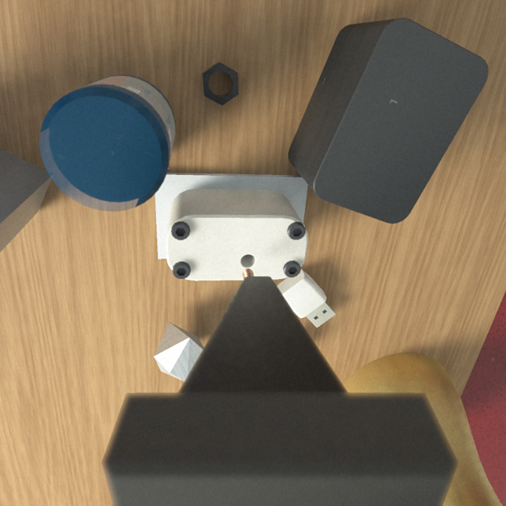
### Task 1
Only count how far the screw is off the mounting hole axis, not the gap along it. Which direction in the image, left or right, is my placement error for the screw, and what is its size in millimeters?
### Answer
Left, 1.2 mm
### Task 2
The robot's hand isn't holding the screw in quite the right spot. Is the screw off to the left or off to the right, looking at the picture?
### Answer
It's off to the left.
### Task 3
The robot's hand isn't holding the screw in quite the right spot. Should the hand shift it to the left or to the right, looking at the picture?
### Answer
It should shift it to the right.
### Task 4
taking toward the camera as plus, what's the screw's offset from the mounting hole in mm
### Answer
-0.8 mm
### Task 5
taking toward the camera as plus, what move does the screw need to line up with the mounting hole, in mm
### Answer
+0.8 mm
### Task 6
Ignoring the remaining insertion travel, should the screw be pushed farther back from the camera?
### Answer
No.
